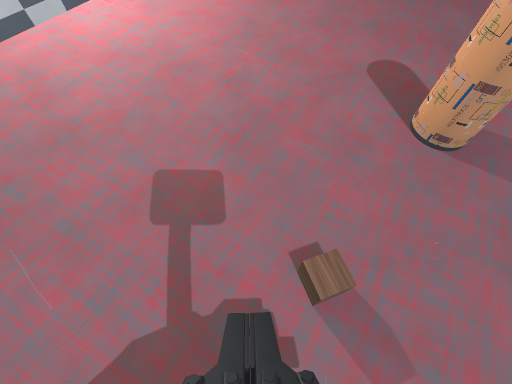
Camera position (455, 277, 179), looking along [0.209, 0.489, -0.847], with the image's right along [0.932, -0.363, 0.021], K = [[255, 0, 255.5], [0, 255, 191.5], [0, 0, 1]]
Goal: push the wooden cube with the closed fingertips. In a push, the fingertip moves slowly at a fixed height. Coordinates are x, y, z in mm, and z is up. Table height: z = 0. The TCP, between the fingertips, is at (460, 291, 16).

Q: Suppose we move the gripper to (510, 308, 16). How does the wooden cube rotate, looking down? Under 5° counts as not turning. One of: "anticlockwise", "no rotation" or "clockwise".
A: clockwise

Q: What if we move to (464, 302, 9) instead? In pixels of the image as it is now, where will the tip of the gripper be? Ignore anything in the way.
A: (248, 301)
